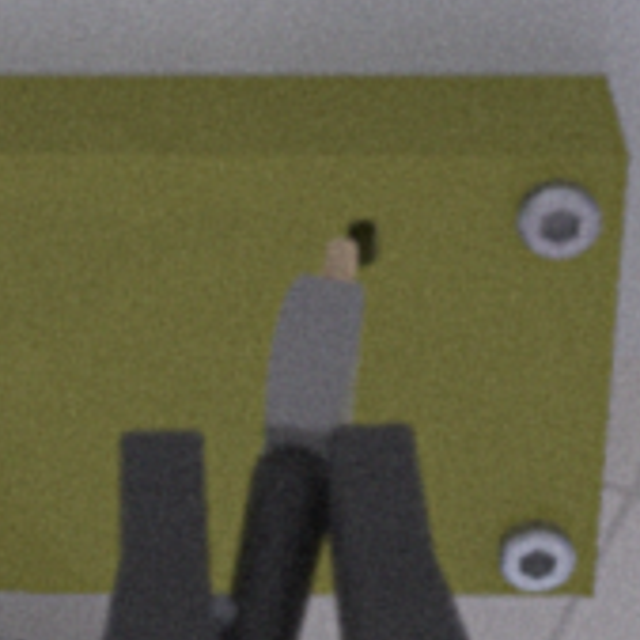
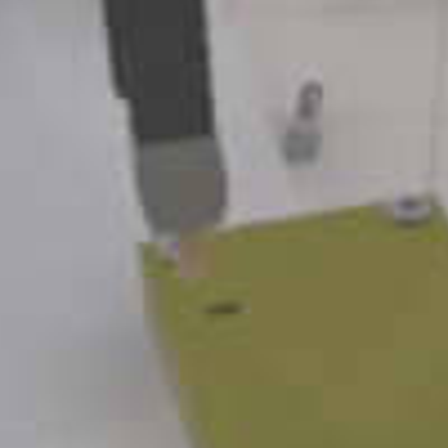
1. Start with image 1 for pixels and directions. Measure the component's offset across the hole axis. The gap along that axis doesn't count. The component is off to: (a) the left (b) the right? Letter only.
a

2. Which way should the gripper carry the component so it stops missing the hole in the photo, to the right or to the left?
It should carry it to the right.

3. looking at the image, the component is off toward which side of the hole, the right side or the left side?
the left side

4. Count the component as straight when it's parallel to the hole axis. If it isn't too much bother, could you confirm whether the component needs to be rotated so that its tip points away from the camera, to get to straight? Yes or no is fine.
No

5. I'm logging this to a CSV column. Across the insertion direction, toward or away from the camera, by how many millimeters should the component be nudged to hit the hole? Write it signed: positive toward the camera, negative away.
-4.0

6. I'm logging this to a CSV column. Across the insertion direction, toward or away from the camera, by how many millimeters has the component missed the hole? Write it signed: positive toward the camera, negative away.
4.0

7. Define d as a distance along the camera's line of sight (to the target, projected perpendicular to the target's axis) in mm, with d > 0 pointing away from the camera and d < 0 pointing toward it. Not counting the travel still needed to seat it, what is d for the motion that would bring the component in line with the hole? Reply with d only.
4.0

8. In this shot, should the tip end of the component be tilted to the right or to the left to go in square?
It should be tilted to the left.
